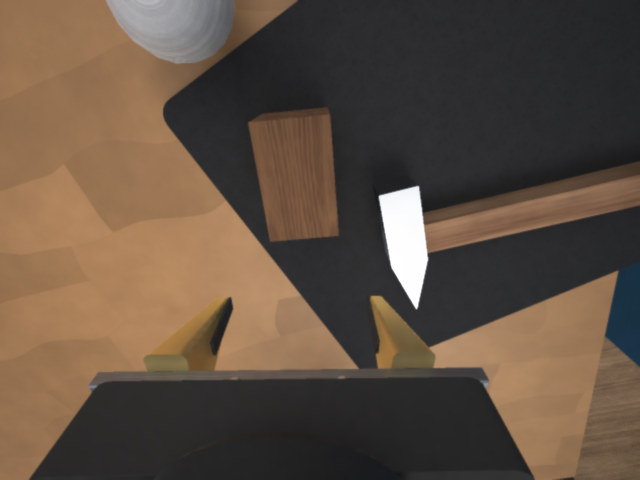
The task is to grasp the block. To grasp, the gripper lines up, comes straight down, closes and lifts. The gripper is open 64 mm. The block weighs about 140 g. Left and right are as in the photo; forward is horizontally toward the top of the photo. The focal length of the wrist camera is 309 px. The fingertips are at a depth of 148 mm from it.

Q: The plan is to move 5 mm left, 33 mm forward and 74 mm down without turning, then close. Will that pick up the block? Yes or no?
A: No

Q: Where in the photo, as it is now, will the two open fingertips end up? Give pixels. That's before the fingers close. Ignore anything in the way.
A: (245, 188) and (345, 187)

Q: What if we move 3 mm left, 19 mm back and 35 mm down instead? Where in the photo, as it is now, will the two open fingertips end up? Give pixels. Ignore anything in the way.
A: (245, 291) and (350, 290)

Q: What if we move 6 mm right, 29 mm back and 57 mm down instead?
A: (267, 282) and (360, 281)
